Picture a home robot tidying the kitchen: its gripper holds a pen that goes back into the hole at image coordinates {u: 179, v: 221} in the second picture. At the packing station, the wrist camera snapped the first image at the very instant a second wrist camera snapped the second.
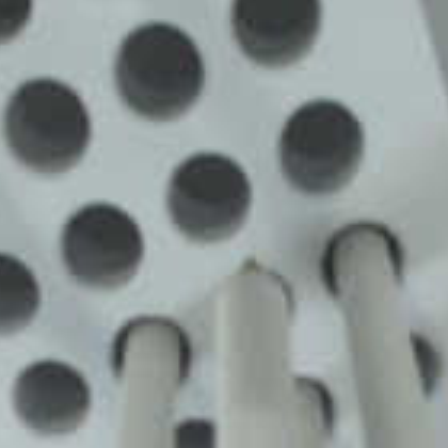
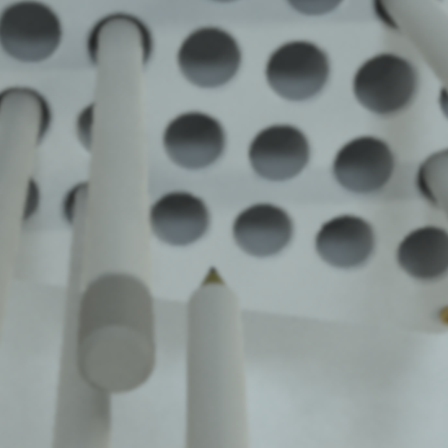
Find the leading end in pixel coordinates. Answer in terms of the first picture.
(250, 260)

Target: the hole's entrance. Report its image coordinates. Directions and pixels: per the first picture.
(322, 149)

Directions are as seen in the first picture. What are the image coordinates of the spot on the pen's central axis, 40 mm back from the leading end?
(256, 408)

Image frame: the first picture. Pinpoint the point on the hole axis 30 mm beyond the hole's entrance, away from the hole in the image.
(333, 213)

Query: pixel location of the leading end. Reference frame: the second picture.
(212, 269)

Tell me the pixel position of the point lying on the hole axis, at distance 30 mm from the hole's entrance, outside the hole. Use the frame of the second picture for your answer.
(185, 290)

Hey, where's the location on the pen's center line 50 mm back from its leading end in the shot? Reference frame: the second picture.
(217, 430)

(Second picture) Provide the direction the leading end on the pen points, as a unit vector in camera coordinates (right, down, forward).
[0.04, -0.37, 0.93]

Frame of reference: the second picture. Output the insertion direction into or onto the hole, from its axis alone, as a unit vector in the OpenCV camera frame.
[-0.02, -0.40, 0.92]

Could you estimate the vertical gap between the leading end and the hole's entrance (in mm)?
41.6 mm

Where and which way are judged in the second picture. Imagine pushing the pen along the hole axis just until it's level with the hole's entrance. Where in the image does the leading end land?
(199, 174)

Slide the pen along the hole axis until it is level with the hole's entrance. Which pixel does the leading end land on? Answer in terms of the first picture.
(246, 165)

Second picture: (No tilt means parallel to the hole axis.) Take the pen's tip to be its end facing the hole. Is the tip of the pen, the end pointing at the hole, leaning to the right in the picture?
Yes

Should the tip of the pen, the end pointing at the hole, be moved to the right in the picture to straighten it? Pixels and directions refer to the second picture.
No

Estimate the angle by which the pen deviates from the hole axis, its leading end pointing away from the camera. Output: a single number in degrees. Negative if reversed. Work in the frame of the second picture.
+2

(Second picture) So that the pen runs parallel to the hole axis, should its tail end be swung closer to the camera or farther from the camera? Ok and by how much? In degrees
Farther, 2°

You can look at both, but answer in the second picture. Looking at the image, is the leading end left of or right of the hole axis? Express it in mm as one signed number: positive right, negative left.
+5.3

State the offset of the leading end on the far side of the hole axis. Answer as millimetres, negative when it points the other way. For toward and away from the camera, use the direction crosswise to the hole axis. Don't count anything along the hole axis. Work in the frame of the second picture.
-10.1

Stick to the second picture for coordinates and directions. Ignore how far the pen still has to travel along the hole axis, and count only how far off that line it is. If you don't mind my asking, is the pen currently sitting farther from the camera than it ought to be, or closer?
closer
